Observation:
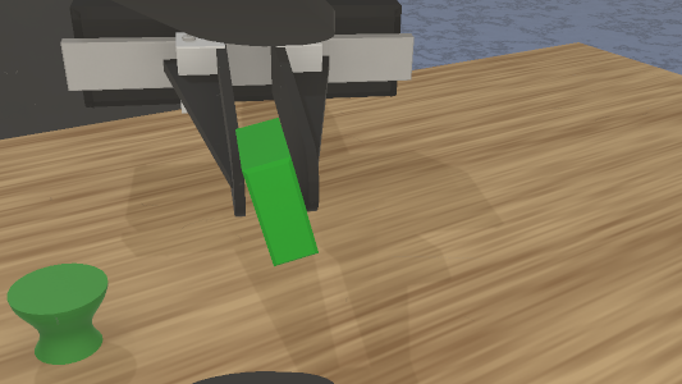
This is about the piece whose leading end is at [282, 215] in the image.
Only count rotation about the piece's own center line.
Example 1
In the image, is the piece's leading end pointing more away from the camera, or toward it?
Toward
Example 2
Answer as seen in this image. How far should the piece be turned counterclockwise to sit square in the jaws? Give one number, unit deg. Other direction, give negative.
-14
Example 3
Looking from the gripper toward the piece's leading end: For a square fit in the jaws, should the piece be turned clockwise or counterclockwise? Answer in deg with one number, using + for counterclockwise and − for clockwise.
14
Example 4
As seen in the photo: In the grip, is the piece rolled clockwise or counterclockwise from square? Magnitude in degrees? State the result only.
Counterclockwise, 14 deg
